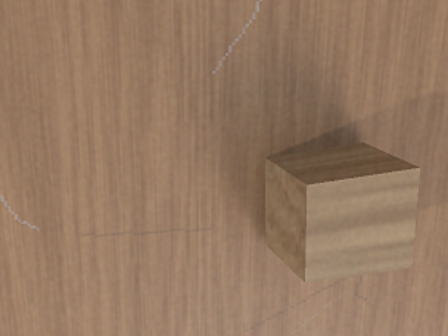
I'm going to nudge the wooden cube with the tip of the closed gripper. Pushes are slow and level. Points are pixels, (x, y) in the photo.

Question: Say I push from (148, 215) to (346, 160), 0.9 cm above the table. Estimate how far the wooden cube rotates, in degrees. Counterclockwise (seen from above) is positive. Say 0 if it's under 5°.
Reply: -36
